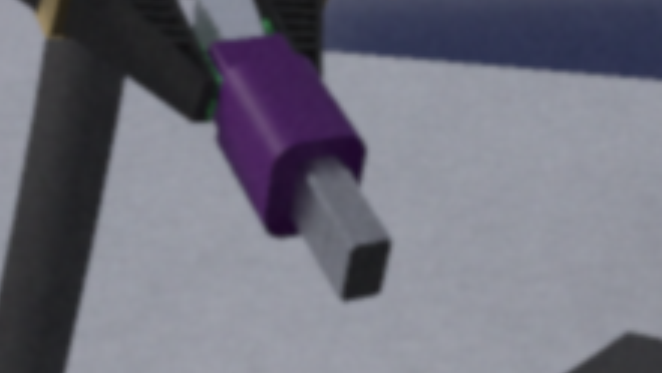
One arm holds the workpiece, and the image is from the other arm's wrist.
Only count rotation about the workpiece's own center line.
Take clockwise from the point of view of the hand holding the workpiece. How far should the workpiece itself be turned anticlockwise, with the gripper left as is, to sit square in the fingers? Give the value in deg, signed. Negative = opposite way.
11
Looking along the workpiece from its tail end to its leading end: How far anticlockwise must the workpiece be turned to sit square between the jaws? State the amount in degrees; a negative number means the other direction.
11
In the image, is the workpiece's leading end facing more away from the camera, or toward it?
toward
